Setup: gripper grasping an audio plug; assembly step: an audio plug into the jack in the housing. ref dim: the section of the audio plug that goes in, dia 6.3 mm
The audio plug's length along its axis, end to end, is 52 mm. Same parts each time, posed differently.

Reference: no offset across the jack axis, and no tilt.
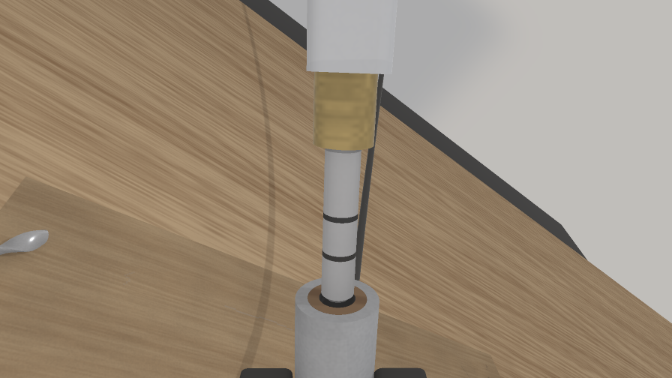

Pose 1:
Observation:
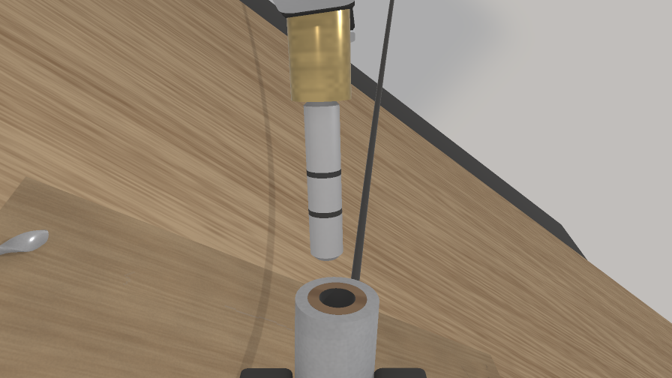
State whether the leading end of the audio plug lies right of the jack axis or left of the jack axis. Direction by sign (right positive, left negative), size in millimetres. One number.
-2.3

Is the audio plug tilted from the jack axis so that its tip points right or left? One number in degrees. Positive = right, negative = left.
3

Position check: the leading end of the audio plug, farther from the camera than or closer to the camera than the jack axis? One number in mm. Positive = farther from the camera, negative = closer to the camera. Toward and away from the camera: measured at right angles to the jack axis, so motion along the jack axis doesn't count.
2.7
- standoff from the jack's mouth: 7.5 mm

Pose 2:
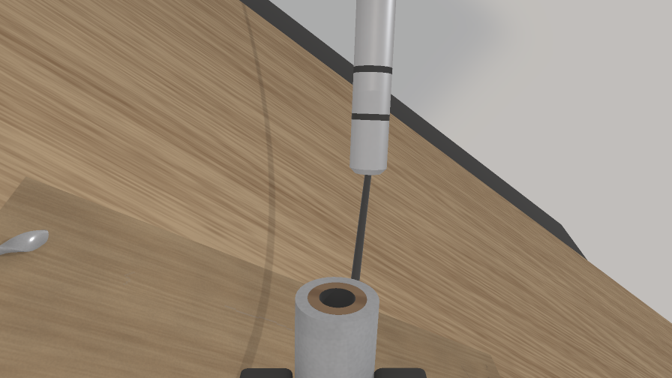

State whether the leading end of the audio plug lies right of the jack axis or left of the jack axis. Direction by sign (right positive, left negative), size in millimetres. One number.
4.5

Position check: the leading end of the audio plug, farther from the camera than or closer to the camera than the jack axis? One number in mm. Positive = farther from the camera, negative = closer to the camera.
-2.0
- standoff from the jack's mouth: 25.8 mm

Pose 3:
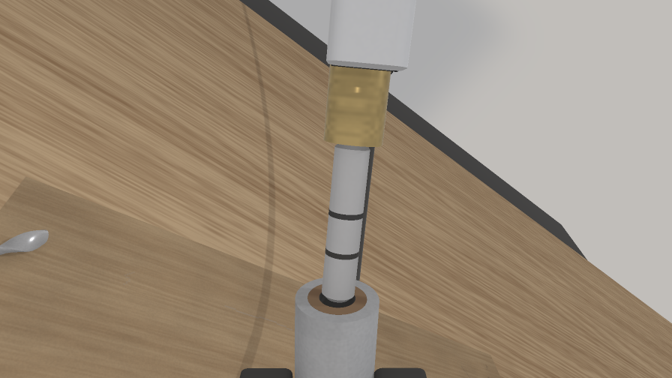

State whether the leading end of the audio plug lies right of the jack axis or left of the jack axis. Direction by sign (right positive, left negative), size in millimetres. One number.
0.0

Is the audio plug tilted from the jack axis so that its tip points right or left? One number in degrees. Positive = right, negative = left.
-3

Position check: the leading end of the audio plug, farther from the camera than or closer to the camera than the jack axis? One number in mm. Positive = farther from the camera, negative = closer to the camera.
-0.4
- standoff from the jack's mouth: 0.4 mm

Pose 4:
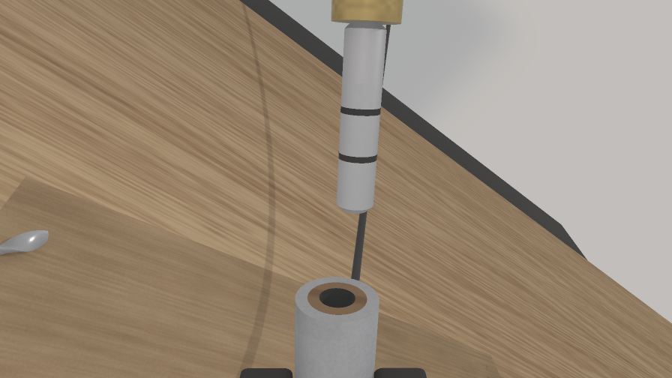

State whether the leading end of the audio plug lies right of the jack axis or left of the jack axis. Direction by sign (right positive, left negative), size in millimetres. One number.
2.4

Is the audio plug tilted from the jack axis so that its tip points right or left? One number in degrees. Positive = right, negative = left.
-1

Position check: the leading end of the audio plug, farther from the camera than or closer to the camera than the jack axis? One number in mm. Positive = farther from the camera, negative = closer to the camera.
-3.5
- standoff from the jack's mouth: 19.7 mm

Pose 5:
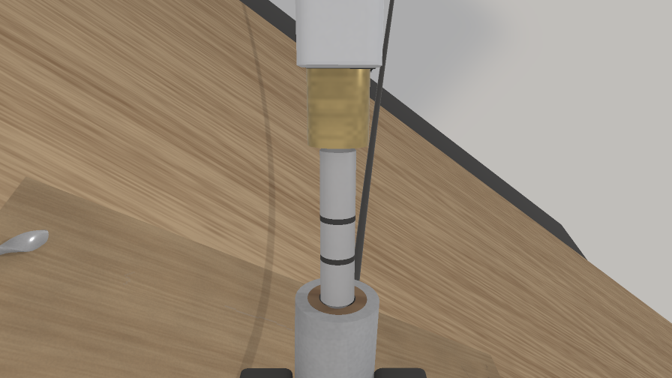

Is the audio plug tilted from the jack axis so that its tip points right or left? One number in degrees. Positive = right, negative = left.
2

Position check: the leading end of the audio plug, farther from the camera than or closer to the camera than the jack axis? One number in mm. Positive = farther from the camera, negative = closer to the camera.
-2.3
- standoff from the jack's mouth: 0.3 mm

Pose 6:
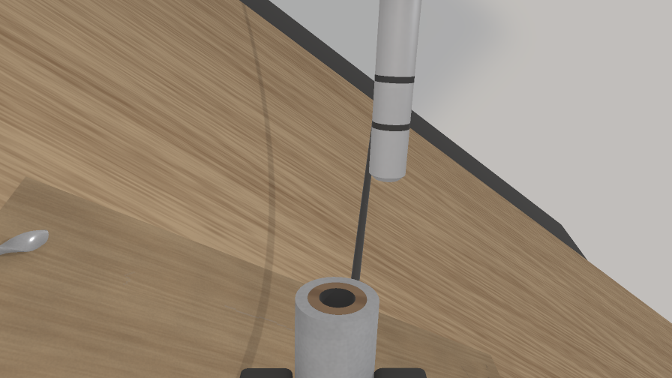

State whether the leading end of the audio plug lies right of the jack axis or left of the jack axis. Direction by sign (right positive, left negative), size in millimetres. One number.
7.9

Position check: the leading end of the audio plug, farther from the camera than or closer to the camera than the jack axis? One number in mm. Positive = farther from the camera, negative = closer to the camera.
-0.4
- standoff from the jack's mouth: 24.7 mm

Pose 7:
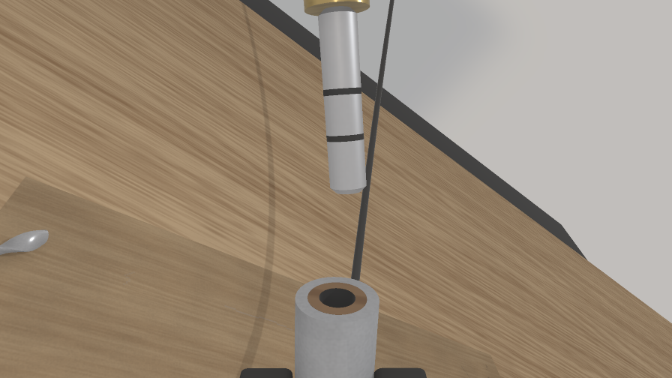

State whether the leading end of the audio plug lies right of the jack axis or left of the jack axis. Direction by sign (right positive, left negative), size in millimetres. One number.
1.3

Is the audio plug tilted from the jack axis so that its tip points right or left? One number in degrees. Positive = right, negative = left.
6

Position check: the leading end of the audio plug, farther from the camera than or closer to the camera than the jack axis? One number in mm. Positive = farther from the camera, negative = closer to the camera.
-1.8
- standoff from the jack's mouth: 22.3 mm
